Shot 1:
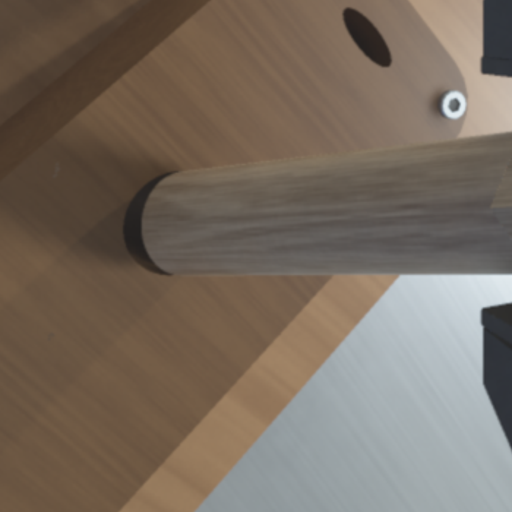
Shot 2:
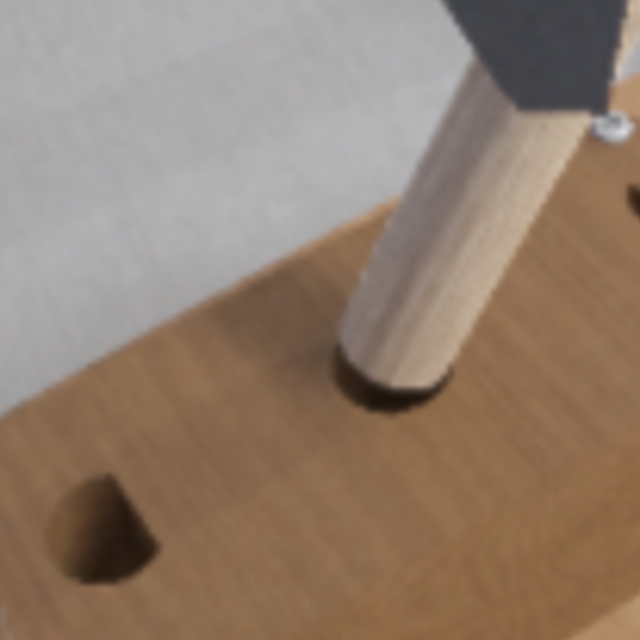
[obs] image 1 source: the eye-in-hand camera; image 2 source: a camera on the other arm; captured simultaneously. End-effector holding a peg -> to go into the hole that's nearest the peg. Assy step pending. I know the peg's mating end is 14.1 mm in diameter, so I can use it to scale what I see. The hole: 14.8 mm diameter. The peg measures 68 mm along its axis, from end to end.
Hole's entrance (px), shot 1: [177, 223]
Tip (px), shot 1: [185, 222]
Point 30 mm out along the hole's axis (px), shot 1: [240, 281]
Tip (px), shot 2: [394, 343]
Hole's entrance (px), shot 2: [392, 363]
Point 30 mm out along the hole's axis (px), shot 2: [369, 202]
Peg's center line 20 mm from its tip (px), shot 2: [455, 227]
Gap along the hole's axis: 3 mm
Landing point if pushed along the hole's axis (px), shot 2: [396, 358]
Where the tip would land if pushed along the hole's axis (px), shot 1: [180, 217]
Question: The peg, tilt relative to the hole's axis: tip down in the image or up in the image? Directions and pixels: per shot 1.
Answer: Down
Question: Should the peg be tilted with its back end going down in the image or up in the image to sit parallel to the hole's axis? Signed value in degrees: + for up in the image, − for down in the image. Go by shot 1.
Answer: -11
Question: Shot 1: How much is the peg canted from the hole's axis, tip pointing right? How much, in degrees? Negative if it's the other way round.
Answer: -23
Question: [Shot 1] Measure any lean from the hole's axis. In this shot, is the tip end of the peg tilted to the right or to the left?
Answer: It's tilted to the left.
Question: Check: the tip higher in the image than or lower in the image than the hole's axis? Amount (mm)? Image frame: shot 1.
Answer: 1 mm higher
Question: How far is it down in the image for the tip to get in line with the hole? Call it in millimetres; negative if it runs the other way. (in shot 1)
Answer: 1
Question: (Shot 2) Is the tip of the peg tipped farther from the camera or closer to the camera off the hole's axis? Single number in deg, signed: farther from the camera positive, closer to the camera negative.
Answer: -5
